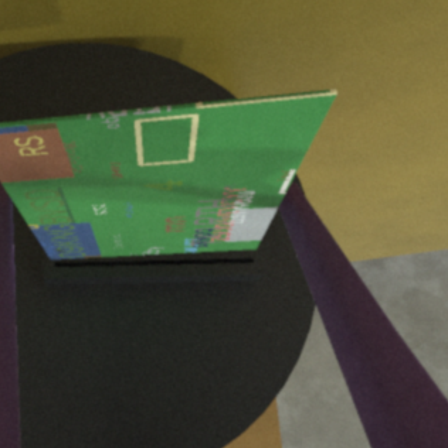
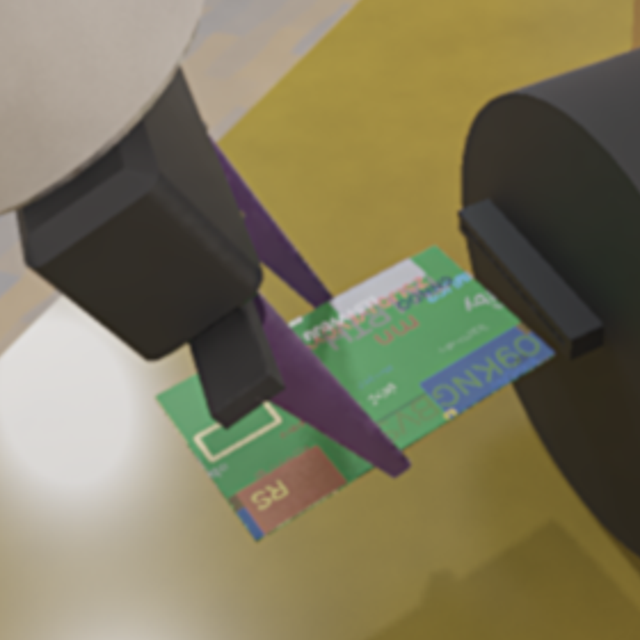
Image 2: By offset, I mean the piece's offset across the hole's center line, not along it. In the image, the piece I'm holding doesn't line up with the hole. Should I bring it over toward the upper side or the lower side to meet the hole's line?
upper

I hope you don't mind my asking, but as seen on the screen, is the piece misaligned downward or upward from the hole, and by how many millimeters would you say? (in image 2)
Downward, 2 mm

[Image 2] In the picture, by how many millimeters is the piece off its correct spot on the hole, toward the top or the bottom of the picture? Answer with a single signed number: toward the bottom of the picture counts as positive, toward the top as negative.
+2 mm

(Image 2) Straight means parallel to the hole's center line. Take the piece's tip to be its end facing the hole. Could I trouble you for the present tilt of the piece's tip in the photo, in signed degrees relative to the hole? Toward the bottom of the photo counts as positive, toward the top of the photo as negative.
-7°

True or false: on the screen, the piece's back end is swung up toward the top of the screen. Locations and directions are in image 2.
False

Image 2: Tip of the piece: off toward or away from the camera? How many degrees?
Away, 3°

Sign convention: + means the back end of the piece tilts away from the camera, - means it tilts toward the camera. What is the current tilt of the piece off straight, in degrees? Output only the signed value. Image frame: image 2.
-3
